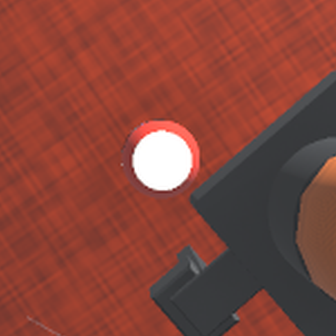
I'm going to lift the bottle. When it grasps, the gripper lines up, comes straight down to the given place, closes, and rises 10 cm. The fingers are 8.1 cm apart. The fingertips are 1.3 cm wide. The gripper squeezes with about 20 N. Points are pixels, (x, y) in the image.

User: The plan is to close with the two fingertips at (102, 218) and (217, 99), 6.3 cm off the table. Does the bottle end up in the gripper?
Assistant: Yes
